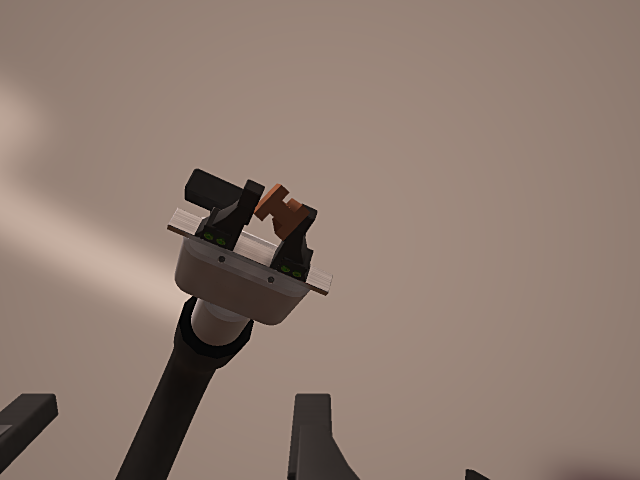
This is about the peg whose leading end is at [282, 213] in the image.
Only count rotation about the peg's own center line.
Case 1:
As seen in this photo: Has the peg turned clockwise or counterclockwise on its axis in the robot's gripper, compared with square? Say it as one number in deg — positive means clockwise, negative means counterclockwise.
19
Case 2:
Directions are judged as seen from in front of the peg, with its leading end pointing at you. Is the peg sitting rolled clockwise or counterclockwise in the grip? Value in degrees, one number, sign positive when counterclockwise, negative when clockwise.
-19
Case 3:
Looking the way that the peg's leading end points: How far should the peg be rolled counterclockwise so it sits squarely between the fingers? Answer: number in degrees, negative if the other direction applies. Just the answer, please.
-19
